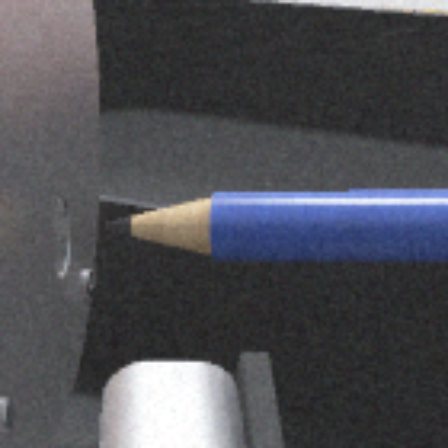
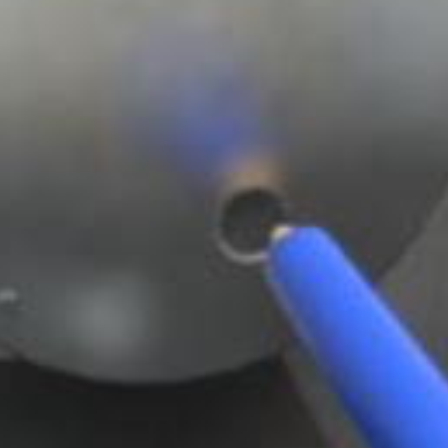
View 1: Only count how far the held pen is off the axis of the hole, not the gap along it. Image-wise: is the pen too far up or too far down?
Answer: Too far up

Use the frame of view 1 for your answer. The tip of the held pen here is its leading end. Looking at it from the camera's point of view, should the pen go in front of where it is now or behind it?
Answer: front
